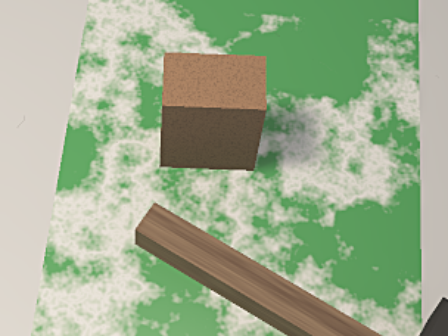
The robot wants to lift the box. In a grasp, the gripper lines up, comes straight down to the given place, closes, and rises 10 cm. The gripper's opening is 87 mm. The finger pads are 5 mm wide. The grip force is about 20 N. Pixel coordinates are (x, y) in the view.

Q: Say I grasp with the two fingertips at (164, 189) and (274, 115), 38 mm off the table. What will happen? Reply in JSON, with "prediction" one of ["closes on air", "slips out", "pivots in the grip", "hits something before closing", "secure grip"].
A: {"prediction": "slips out"}
